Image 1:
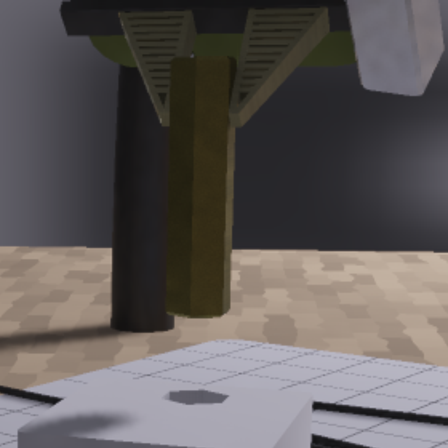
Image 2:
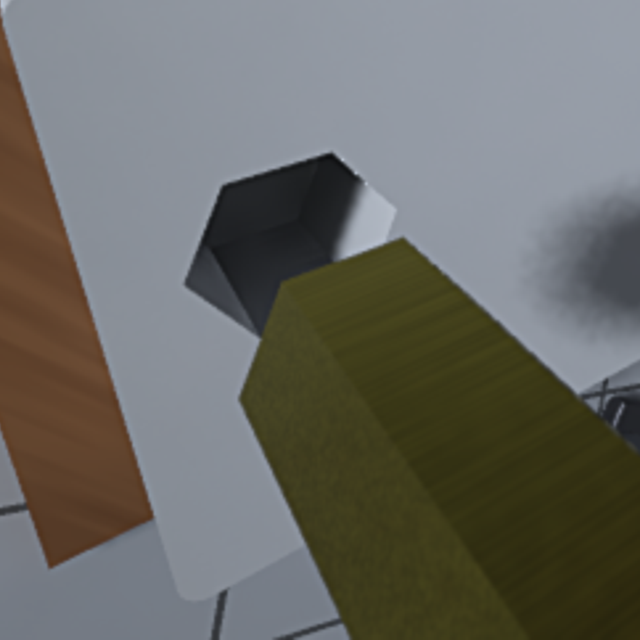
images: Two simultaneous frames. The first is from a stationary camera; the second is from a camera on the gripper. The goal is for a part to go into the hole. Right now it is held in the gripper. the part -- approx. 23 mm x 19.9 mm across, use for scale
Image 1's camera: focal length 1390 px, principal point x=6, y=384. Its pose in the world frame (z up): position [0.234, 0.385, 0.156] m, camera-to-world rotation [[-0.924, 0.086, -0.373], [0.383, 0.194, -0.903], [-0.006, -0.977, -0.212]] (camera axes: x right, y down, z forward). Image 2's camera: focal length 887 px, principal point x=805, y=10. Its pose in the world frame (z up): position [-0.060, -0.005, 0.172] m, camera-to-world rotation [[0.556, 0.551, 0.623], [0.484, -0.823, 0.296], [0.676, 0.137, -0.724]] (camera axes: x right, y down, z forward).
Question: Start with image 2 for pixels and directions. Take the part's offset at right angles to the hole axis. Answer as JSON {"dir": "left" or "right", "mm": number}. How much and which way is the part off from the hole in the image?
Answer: {"dir": "left", "mm": 0.9}
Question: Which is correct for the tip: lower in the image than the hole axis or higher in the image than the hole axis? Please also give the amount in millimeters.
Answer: lower, 0.1 mm
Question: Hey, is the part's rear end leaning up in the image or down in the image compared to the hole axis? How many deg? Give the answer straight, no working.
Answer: 0°
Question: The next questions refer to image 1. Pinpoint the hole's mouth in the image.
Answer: x=195, y=397
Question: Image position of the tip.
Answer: x=197, y=314
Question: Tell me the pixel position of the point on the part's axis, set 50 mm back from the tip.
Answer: x=201, y=168
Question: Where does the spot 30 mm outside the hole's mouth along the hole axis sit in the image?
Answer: x=197, y=312
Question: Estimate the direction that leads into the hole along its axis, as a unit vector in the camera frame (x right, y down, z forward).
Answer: [0.01, 0.98, 0.21]
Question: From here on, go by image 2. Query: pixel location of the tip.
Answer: x=360, y=339
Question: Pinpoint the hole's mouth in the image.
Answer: x=297, y=244
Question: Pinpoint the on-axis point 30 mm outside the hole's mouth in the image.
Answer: x=371, y=338
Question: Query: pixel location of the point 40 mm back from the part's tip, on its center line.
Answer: x=532, y=562
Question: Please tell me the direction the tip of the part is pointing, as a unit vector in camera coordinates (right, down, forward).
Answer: [-0.68, -0.14, 0.72]
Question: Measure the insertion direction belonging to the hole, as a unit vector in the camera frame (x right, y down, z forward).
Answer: [-0.68, -0.14, 0.72]
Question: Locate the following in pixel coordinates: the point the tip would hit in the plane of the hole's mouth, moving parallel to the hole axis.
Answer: x=289, y=247
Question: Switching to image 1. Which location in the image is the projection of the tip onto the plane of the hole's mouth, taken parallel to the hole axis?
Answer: x=195, y=396
